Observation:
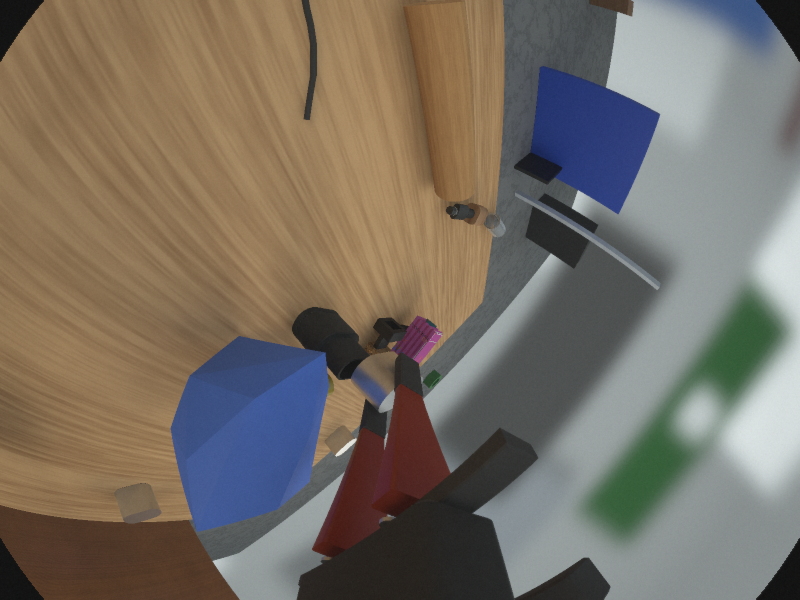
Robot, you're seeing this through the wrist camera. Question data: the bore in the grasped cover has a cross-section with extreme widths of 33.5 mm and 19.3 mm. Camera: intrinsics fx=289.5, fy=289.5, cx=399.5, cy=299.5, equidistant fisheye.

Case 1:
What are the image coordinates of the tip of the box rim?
(356, 369)
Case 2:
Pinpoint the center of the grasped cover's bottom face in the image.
(374, 367)
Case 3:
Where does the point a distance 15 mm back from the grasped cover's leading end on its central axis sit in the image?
(390, 383)
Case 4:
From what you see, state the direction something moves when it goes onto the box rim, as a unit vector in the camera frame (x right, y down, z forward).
[-0.68, -0.57, 0.45]
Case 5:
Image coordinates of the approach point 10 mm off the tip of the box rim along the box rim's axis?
(367, 380)
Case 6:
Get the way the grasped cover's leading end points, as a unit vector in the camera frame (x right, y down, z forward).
[-0.68, -0.55, 0.49]
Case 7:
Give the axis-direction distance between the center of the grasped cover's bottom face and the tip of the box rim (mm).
7 mm
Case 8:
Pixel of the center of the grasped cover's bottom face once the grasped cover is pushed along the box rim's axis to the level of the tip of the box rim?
(367, 359)
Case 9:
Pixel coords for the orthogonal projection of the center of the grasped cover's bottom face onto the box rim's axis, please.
(363, 376)
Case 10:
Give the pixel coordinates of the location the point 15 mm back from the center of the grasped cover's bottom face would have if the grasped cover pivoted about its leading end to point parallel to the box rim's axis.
(391, 384)
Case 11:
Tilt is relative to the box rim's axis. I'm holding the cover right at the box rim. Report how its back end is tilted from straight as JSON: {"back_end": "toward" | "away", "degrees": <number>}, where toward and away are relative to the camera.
{"back_end": "toward", "degrees": 2.6}
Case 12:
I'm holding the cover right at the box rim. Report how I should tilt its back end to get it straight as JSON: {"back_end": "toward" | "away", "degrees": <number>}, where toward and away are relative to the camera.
{"back_end": "away", "degrees": 2.6}
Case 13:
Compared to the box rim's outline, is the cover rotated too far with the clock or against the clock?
against
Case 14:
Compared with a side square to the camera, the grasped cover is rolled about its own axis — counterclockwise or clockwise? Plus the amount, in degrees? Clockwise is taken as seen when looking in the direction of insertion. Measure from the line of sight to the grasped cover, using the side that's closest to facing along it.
counterclockwise, 32.7°
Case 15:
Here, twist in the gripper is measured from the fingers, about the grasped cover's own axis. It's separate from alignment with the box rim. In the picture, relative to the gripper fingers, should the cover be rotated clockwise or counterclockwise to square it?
It should be rotated clockwise.
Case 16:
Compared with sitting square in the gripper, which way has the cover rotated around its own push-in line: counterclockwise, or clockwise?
It has rotated counterclockwise, by 7.4 degrees.
